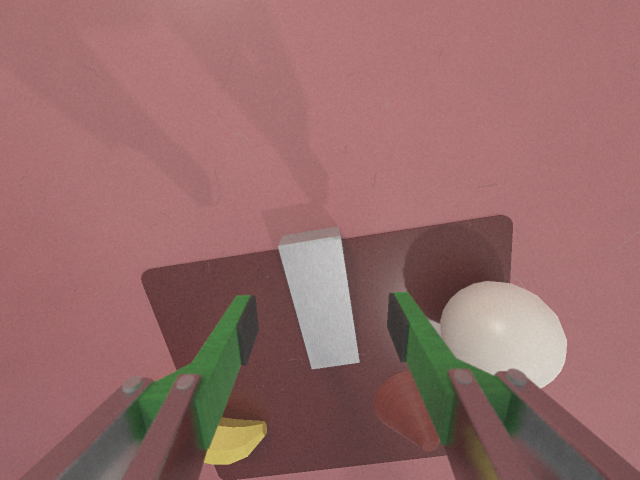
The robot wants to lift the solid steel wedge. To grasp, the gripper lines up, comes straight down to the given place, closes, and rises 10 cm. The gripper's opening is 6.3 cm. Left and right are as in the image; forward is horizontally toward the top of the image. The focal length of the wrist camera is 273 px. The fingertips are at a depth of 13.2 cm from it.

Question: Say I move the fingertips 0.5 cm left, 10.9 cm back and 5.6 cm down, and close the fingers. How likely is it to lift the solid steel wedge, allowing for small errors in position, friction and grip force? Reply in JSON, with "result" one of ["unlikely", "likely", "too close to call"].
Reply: {"result": "unlikely"}

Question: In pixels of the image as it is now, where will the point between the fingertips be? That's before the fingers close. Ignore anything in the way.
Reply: (315, 392)

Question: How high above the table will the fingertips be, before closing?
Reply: 1.1 cm
